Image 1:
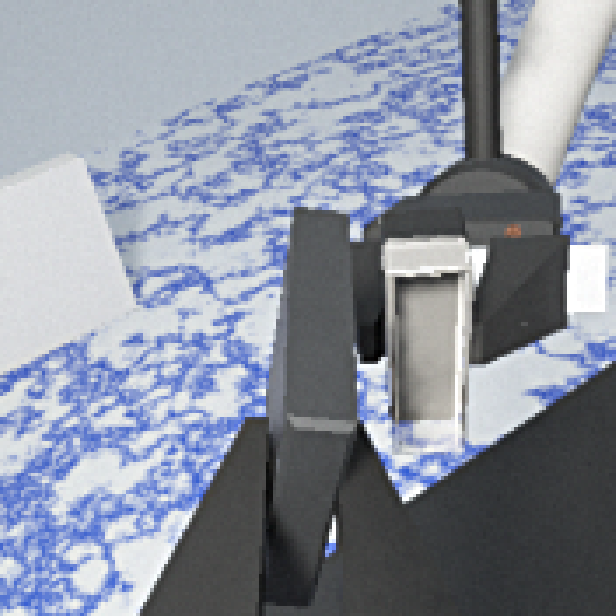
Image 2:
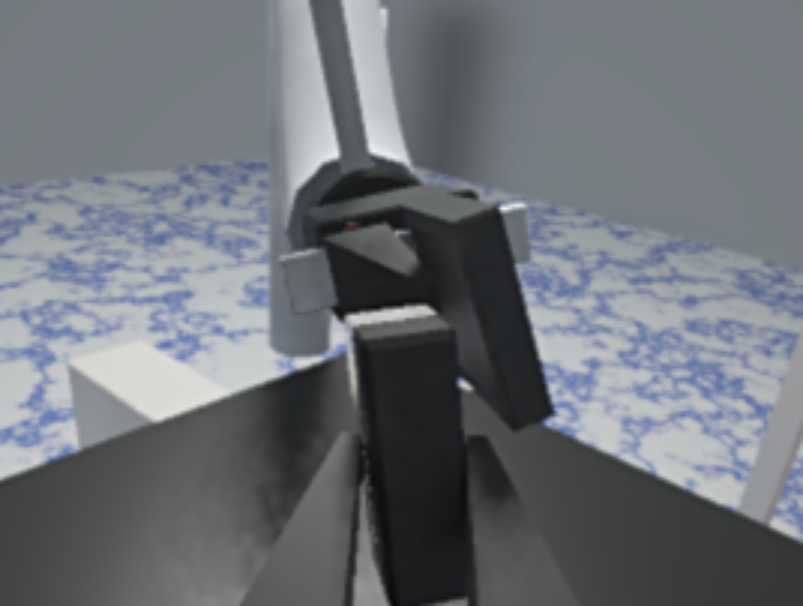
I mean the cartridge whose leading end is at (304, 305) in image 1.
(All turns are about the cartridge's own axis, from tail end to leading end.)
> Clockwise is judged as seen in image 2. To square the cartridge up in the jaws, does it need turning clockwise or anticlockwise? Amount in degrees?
Clockwise, 7°
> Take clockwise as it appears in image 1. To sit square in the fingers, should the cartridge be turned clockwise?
No
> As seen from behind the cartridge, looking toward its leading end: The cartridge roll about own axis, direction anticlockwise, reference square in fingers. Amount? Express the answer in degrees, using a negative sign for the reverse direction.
-7
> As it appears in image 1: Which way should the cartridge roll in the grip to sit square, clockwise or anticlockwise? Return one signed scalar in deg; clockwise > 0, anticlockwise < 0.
-7
